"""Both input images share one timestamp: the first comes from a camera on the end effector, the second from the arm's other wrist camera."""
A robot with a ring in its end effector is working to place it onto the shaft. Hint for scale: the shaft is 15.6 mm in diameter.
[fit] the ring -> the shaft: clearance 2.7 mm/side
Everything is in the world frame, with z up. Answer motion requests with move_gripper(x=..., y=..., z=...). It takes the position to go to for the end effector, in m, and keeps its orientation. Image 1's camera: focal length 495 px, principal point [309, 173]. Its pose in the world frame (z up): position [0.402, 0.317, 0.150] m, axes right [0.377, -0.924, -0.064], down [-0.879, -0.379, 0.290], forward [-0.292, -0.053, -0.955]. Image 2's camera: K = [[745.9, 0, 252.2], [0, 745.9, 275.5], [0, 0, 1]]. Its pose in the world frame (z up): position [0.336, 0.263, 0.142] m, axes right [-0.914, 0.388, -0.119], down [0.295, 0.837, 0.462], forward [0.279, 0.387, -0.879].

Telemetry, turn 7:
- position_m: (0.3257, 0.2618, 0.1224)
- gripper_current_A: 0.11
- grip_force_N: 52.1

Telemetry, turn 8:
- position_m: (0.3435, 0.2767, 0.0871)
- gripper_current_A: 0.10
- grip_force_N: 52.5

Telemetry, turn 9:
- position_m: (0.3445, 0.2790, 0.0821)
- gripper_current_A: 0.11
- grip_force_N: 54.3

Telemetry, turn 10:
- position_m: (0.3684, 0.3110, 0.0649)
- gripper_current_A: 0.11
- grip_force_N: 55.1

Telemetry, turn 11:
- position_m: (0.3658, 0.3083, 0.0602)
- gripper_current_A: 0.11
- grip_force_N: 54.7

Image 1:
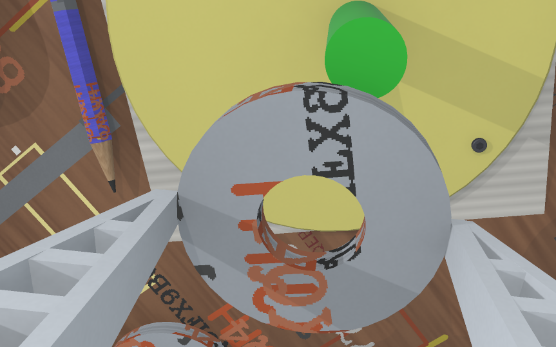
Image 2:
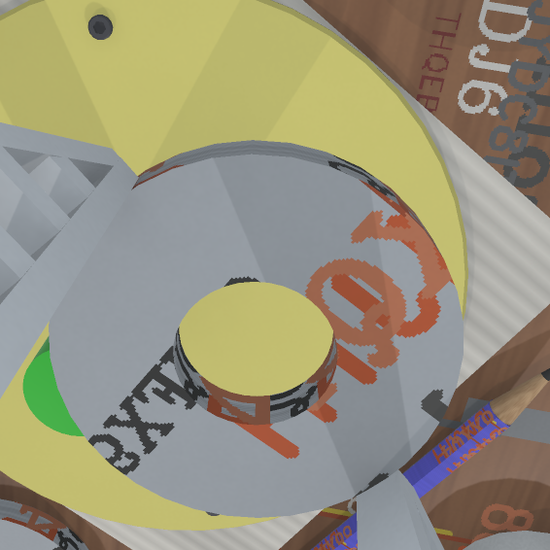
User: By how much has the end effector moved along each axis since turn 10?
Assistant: (-0.0026, -0.0027, -0.0047)
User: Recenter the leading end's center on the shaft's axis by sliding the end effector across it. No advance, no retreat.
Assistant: move_gripper(x=0.3965, y=0.3103, z=0.0632)
